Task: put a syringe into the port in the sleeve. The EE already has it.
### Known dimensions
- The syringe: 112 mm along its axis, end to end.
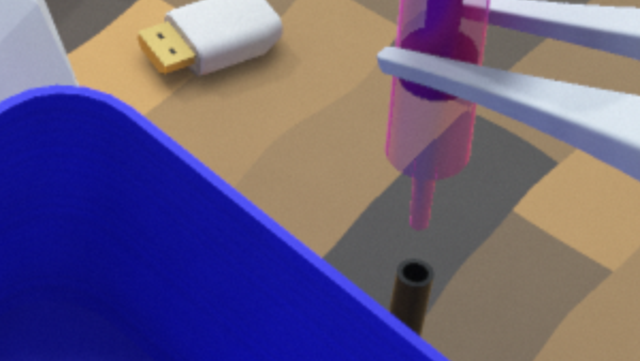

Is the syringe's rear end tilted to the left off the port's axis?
Yes
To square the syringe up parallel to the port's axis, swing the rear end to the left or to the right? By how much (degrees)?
3.3 degrees right
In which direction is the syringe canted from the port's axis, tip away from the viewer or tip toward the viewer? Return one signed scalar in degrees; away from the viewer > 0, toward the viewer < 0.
+1.3
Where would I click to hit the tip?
[419, 223]
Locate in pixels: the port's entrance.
[415, 272]
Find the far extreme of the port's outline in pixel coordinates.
[417, 263]
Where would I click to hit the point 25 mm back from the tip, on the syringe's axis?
[428, 142]
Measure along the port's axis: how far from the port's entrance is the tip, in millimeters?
13.7 mm
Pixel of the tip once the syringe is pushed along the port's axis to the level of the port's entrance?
[410, 266]
